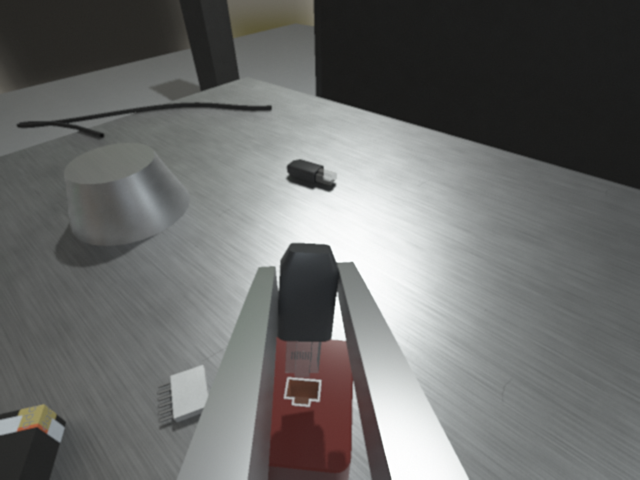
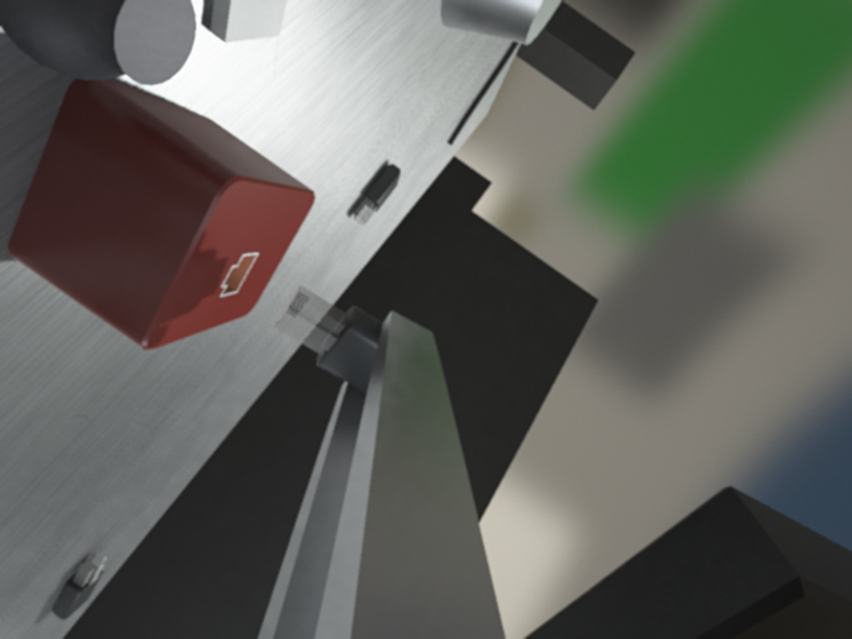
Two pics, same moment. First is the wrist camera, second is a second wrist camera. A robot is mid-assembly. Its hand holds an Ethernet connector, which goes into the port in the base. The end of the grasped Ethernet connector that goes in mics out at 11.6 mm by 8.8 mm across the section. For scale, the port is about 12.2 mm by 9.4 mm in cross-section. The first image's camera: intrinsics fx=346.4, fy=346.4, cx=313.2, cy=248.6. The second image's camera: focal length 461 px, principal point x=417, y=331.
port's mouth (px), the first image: x=302, y=389
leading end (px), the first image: x=301, y=366
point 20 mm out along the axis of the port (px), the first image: x=300, y=362
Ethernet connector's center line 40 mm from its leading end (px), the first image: x=309, y=265
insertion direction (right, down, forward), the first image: [0.03, 0.74, 0.68]
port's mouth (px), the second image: x=239, y=274
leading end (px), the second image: x=287, y=306
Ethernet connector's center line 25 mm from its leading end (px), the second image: x=364, y=352
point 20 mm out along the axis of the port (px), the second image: x=301, y=317
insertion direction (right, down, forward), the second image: [-0.82, -0.58, 0.00]
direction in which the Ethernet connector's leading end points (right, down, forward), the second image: [-0.78, -0.51, -0.36]
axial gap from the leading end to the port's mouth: 14.8 mm
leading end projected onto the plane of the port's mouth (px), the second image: x=241, y=274
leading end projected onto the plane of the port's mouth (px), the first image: x=303, y=386
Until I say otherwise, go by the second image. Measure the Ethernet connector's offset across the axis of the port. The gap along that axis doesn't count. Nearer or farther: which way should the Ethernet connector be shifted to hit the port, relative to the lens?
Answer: Nearer
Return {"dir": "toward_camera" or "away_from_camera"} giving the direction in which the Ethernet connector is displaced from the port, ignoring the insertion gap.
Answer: {"dir": "away_from_camera"}
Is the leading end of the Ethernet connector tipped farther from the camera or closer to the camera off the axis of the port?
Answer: closer
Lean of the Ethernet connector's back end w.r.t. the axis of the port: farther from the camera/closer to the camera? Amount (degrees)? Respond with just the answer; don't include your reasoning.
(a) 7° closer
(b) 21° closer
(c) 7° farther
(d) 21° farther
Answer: d
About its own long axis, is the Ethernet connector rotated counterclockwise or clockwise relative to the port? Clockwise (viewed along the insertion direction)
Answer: counterclockwise
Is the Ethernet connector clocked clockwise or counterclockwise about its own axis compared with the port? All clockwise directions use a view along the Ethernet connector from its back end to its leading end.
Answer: counterclockwise
